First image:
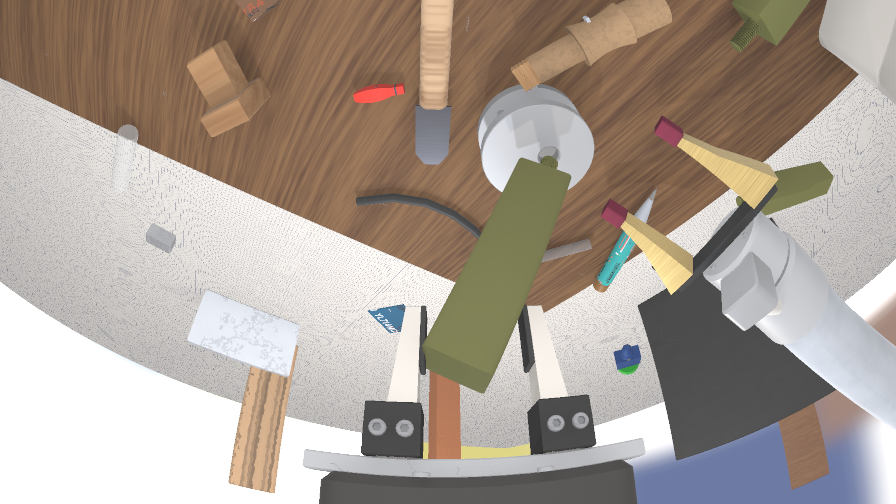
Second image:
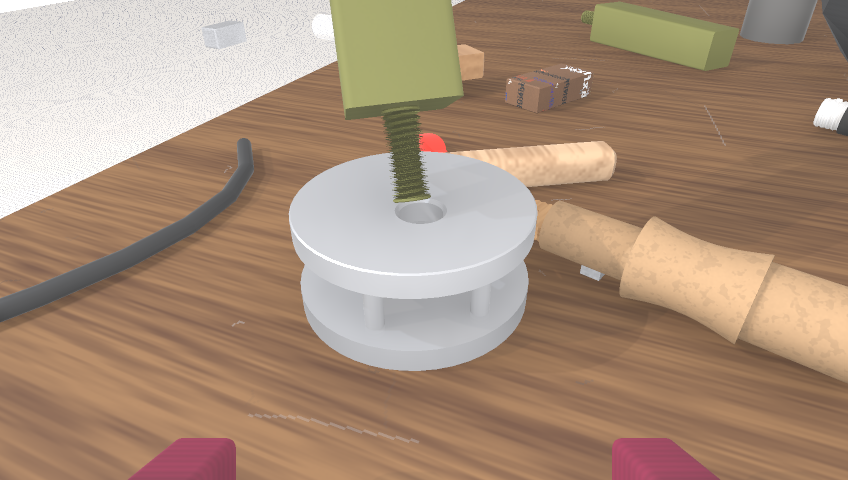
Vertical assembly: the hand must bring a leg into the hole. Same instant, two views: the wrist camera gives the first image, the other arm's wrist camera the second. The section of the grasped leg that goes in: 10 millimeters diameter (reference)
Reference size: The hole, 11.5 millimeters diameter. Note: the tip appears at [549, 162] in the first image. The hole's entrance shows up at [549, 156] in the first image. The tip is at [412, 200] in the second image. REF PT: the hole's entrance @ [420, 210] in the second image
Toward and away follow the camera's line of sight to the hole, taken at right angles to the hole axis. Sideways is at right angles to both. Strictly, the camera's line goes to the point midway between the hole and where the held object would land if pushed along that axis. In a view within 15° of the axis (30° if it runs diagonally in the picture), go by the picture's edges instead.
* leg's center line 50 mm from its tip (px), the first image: [525, 221]
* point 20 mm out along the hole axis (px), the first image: [557, 178]
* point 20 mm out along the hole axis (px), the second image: [420, 136]
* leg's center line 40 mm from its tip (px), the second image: [390, 35]
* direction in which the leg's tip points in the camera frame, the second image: [0.13, 0.98, 0.15]
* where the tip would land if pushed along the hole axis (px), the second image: [412, 211]
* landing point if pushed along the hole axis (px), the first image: [548, 159]
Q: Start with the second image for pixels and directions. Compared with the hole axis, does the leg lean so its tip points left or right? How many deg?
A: right, 7°
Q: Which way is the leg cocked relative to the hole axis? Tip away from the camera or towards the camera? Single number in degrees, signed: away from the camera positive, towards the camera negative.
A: -25
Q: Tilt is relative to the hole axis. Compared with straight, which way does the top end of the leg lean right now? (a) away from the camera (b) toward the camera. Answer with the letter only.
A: a
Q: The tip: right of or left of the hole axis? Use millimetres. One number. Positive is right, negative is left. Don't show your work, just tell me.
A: -2
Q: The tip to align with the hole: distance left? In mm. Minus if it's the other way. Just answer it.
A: -2
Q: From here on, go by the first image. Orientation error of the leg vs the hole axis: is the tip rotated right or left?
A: right
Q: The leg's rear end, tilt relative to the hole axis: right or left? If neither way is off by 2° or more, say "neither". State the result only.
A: left
